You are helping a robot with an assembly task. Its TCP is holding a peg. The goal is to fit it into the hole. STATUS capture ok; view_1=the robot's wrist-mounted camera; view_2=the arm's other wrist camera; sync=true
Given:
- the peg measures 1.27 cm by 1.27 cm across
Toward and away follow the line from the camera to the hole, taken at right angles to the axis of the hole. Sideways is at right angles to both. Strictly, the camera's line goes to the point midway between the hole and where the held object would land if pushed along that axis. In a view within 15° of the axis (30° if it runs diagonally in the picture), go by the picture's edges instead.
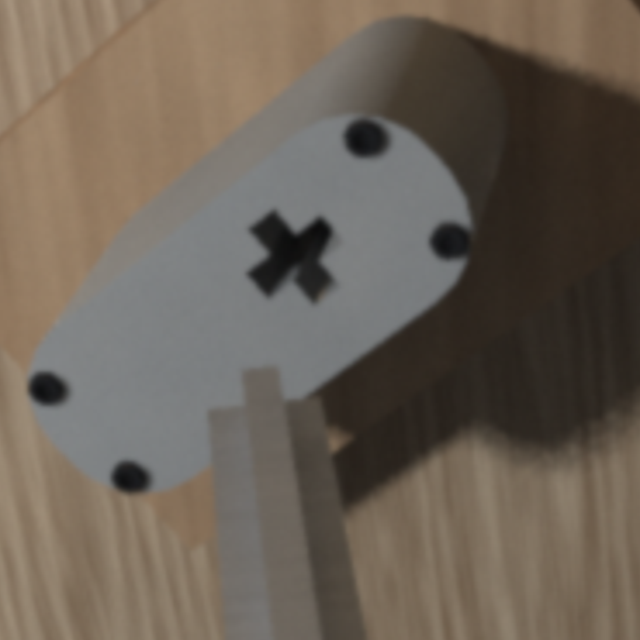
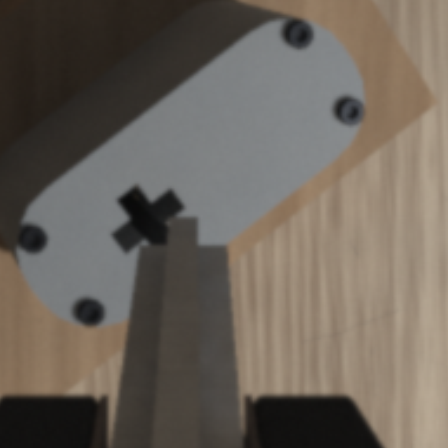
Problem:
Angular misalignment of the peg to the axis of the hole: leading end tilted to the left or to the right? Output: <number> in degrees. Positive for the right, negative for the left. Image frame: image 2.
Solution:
15
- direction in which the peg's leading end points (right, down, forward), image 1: [-0.05, -0.50, 0.86]
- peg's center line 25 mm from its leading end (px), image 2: (181, 311)
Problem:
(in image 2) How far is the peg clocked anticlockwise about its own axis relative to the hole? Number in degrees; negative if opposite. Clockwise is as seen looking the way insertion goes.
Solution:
-36
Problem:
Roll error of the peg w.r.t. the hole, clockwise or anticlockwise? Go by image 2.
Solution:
clockwise
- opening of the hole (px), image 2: (148, 221)
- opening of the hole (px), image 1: (294, 257)
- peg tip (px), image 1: (265, 417)
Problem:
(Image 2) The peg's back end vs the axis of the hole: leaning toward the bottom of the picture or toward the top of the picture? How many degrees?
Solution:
1 degree down
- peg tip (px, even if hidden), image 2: (183, 258)
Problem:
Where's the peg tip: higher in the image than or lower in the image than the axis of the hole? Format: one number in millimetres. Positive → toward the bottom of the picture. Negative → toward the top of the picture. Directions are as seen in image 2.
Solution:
-4
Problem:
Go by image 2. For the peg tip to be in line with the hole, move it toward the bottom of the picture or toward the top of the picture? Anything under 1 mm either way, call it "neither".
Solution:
down
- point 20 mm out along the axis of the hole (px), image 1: (262, 320)
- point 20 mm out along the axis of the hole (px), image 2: (176, 249)
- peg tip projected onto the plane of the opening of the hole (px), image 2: (126, 201)
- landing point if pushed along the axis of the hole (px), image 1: (326, 283)
